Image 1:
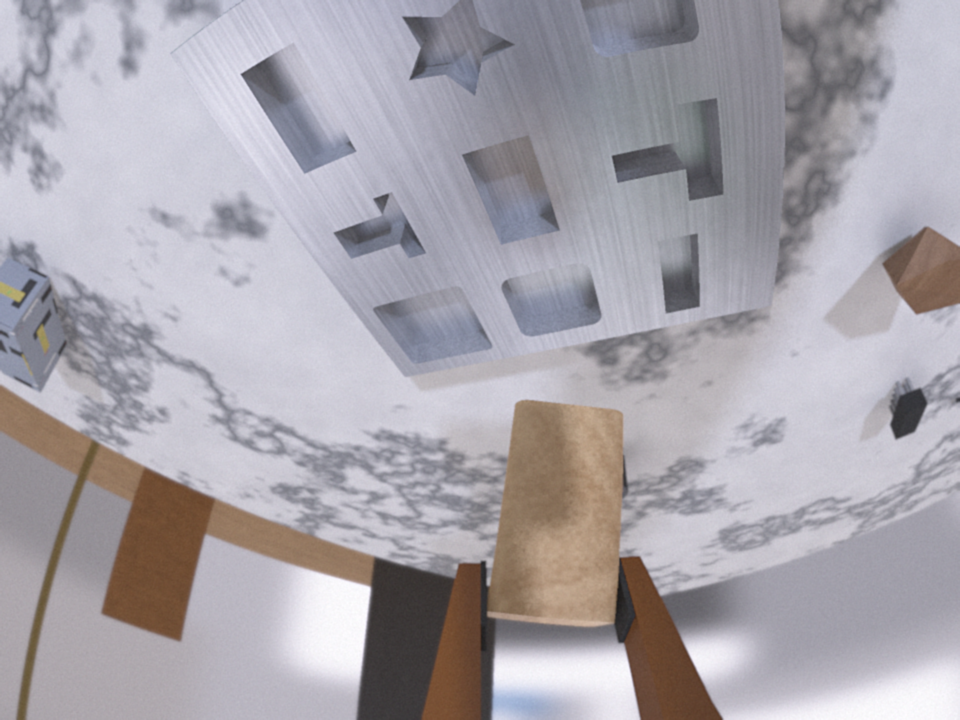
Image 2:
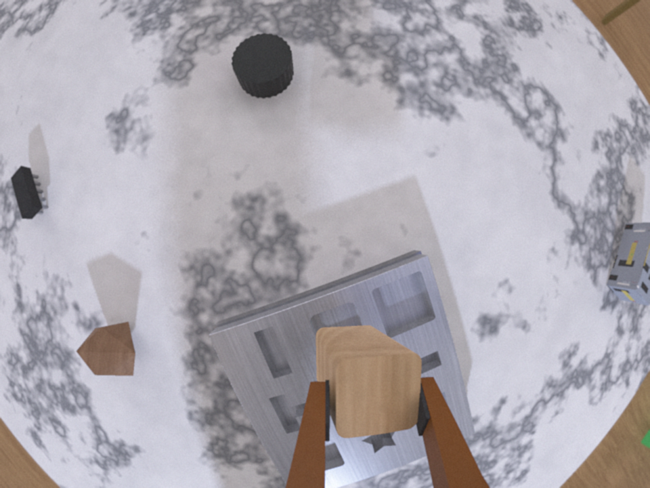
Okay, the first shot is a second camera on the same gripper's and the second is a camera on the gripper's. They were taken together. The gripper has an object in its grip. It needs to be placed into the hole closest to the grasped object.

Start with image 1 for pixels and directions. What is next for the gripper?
Swing the object's rear end 7° to the right and 4° toward the viewer, pivoting on its tip. Twist it 20° anticlockwise, as seen from its rear end. Move the object 1.5 mm toward the viewer. Then slide it straight in.
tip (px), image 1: (563, 428)
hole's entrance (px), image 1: (553, 302)
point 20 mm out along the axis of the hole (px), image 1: (557, 351)
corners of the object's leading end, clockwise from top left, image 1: (515, 398), (626, 410), (603, 453), (510, 443)
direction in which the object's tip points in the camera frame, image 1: [0.15, -0.82, 0.56]
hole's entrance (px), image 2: (339, 330)
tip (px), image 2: (346, 355)
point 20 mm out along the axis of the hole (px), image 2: (342, 341)
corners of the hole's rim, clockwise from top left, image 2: (308, 317), (353, 300), (369, 343), (324, 359)
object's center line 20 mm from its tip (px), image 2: (357, 369)
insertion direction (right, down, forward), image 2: [-0.04, 0.00, 1.00]
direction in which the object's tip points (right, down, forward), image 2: [-0.15, 0.08, 0.99]
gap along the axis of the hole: 44.5 mm
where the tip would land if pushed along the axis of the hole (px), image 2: (338, 328)
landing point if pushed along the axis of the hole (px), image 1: (554, 305)
